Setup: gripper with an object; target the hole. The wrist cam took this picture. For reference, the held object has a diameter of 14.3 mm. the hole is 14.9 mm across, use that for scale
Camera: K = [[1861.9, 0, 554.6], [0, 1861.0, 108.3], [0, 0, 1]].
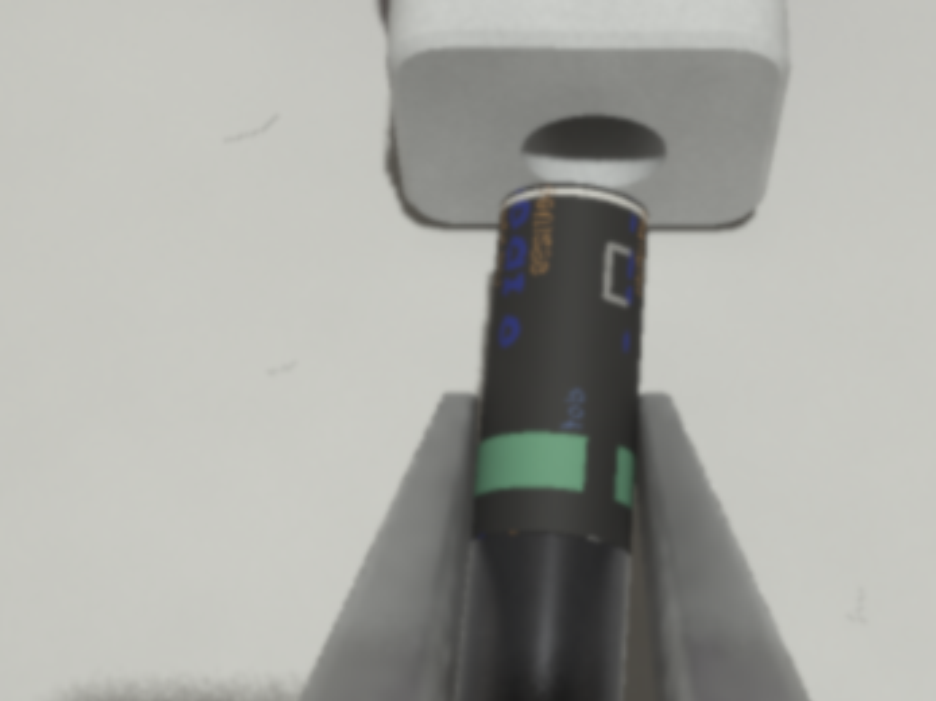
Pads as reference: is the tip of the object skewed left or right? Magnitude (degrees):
3.8° right

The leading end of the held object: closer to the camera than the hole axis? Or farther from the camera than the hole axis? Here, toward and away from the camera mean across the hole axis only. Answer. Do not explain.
closer

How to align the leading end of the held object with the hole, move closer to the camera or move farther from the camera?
farther
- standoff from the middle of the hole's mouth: 10 mm
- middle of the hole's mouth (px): (593, 152)

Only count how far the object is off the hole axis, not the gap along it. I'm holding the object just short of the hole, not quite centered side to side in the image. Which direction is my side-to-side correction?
Rightward.
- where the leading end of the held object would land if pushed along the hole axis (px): (574, 120)

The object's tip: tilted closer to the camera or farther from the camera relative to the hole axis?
closer

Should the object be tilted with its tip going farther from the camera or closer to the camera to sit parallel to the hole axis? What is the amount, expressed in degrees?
5.5° farther
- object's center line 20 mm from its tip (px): (559, 411)
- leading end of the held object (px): (574, 209)
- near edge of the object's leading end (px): (573, 179)
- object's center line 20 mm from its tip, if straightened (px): (574, 404)

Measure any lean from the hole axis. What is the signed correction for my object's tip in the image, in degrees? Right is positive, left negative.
-3.9°

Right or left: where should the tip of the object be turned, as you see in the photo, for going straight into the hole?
left
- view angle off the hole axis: 59.8°
